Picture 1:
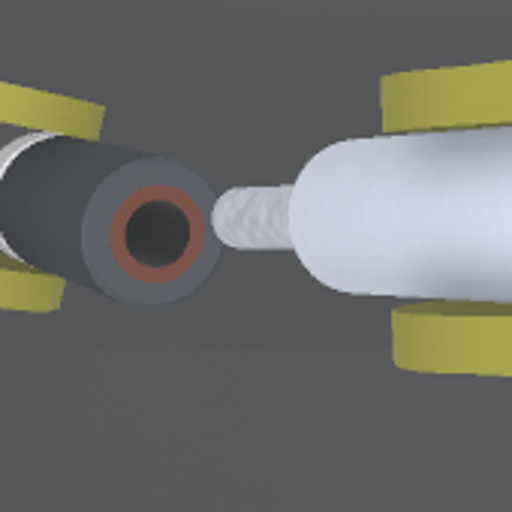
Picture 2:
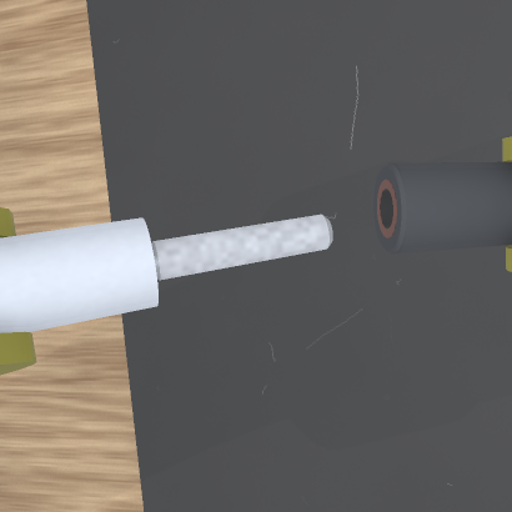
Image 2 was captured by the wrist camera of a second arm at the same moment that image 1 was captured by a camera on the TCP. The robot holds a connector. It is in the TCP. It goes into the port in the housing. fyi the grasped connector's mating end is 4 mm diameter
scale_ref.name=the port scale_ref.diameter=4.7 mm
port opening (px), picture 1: (157, 233)
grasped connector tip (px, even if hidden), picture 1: (236, 217)
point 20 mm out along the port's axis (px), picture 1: (284, 274)
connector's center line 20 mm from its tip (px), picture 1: (374, 216)
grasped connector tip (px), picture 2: (328, 230)
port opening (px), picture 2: (386, 208)
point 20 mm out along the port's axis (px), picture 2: (192, 217)
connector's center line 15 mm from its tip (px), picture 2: (182, 256)
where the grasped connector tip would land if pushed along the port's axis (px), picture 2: (379, 227)
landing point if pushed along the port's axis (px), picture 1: (201, 208)
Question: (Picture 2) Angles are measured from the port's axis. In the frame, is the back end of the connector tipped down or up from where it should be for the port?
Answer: down
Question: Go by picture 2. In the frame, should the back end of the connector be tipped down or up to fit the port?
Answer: up
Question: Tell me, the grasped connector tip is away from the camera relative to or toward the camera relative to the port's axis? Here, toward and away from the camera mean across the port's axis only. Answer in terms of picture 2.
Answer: away
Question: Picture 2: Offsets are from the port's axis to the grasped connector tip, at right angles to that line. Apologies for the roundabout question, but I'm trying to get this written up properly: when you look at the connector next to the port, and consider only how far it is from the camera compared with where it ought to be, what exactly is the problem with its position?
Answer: It's too far from the camera
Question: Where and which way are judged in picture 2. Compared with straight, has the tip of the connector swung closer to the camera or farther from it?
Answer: farther
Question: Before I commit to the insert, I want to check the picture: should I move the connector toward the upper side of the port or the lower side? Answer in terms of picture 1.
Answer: Move it toward the lower side in the picture.
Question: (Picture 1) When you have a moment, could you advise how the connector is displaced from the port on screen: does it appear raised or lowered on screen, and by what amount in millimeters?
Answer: Raised, 2.5 mm
